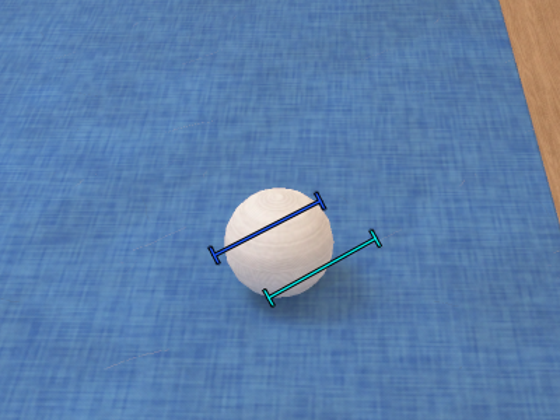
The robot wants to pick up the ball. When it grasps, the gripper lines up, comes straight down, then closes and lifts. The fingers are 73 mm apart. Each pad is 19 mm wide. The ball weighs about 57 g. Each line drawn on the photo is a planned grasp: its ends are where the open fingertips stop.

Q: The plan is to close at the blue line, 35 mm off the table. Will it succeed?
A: Yes
